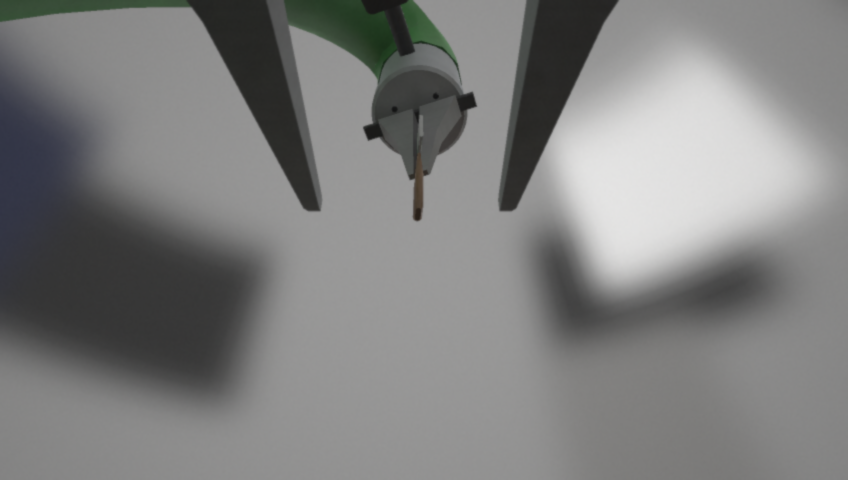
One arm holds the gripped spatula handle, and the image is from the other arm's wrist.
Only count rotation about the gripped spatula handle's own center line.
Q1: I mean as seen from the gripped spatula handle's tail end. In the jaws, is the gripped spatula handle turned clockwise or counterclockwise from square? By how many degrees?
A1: 24° counterclockwise
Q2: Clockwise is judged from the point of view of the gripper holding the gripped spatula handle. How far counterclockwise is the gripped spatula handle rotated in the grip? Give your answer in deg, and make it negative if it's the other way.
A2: 24
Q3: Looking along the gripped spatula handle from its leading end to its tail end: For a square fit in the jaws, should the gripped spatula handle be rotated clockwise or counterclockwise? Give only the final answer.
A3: counterclockwise
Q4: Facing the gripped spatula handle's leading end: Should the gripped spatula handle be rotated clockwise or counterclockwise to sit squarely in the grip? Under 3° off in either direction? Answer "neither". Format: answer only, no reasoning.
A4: counterclockwise
